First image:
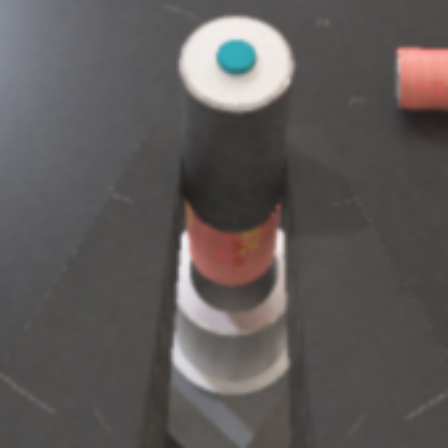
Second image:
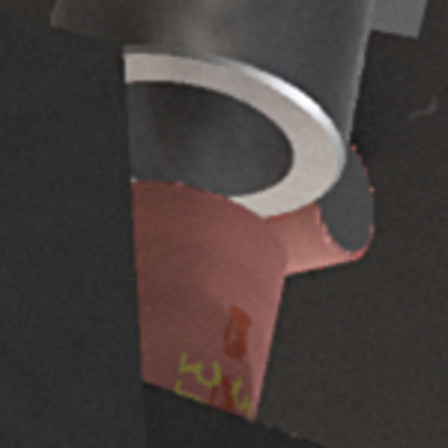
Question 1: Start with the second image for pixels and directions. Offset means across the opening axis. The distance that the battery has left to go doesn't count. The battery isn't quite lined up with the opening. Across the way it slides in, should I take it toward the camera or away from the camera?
toward
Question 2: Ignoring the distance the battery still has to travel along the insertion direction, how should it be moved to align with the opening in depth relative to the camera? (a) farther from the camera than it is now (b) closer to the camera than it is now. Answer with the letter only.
b
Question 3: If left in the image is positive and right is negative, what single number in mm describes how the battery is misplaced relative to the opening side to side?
-1 mm
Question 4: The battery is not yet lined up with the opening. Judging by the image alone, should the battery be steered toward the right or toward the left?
Toward the left
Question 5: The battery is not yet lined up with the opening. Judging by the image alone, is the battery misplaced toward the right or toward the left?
Toward the right
